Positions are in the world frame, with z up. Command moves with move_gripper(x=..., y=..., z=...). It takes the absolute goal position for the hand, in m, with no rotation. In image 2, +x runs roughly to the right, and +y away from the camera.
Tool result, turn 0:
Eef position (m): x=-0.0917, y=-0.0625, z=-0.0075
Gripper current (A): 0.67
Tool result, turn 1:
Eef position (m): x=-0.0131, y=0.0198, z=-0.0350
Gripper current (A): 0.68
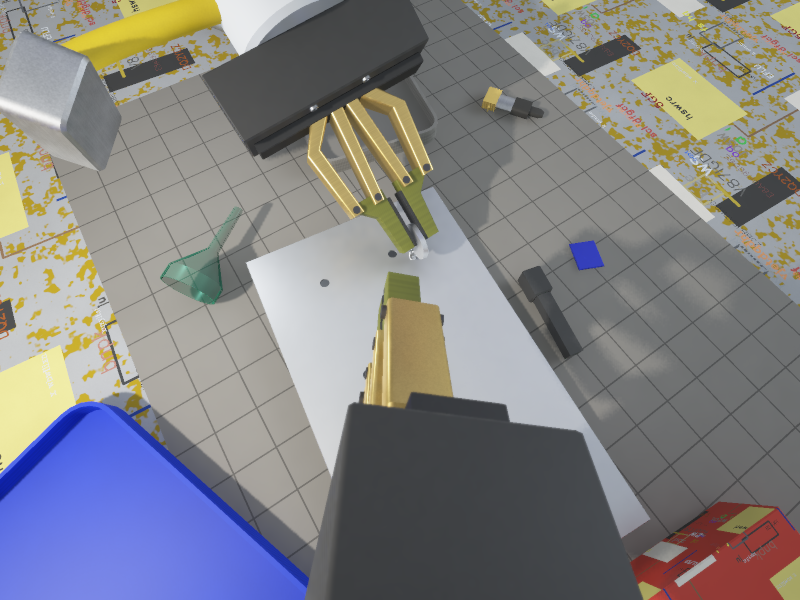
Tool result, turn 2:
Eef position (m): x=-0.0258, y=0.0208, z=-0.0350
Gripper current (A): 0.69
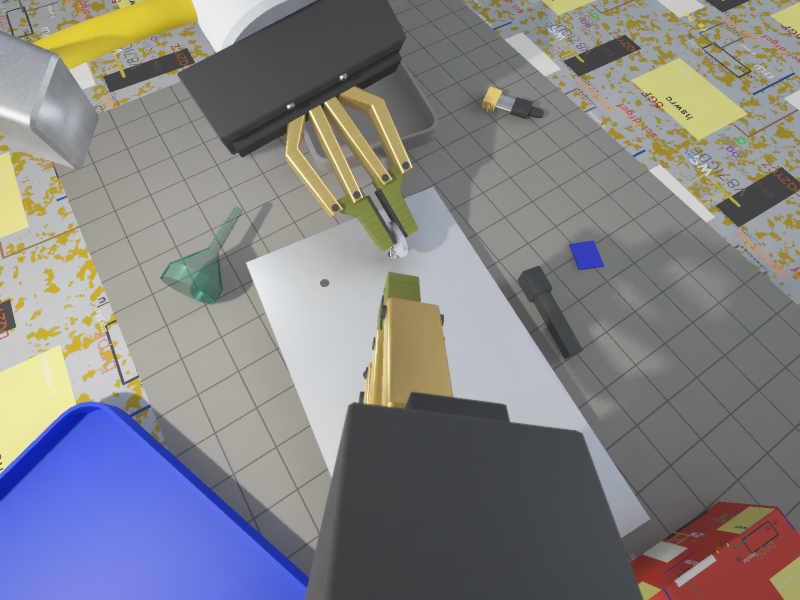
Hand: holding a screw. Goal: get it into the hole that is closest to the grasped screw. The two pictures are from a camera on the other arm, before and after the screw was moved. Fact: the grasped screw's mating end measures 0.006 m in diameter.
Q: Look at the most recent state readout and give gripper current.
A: 0.69 A
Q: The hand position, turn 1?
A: x=-0.0131, y=0.0198, z=-0.0350
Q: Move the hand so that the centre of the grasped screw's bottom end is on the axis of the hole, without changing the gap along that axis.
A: move_gripper(x=-0.0272, y=0.0230, z=-0.0350)
